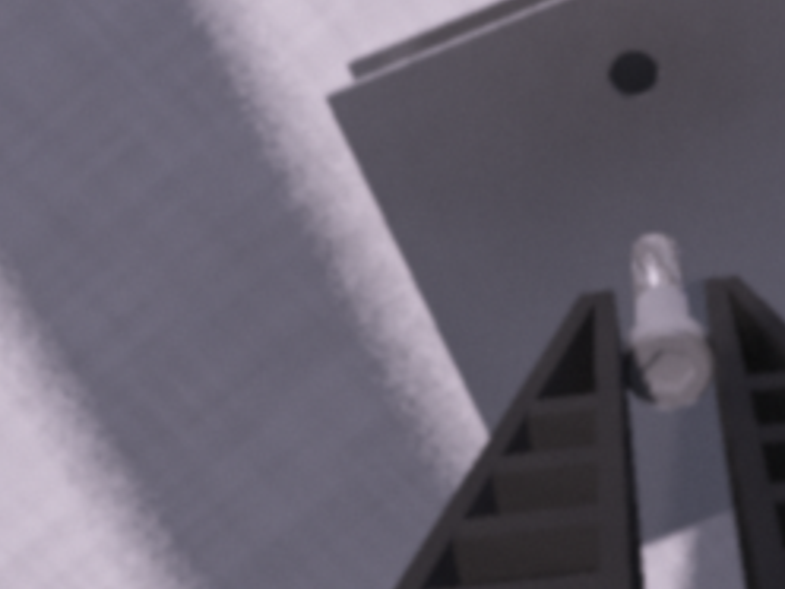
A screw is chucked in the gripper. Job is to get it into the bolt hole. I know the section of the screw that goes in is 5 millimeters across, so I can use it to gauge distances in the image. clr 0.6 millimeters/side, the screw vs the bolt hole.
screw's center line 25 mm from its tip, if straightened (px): (667, 354)
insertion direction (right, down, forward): [-0.02, -0.29, 0.96]

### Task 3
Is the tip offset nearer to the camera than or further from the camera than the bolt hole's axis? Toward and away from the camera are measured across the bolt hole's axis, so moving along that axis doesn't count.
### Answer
further

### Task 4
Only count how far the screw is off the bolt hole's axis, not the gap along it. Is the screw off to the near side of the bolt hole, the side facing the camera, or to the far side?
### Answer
far
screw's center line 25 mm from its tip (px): (667, 355)
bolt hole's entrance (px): (633, 75)
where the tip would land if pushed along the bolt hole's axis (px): (644, 166)
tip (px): (655, 255)
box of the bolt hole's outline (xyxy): [608, 50, 659, 100]
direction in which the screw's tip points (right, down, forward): [-0.02, -0.30, 0.95]
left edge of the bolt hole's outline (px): (608, 78)
